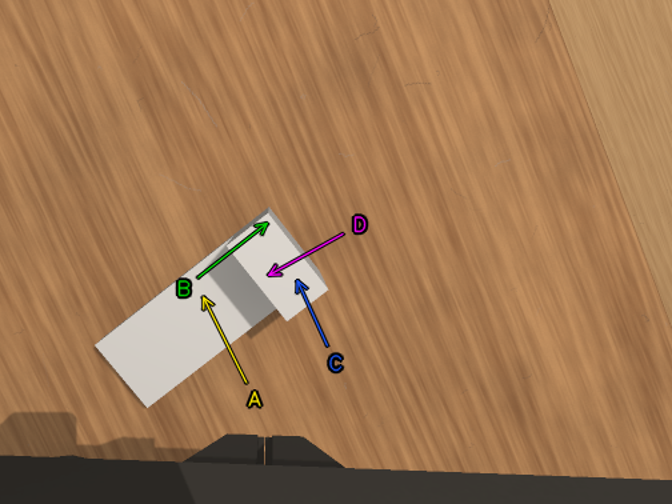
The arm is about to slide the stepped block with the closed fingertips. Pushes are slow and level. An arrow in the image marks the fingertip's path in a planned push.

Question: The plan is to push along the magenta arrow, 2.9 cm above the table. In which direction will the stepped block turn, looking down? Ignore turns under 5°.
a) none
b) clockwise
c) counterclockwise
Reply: a

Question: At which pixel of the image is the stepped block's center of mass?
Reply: [233, 290]

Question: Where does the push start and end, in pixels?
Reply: From [343, 233] to [269, 275]
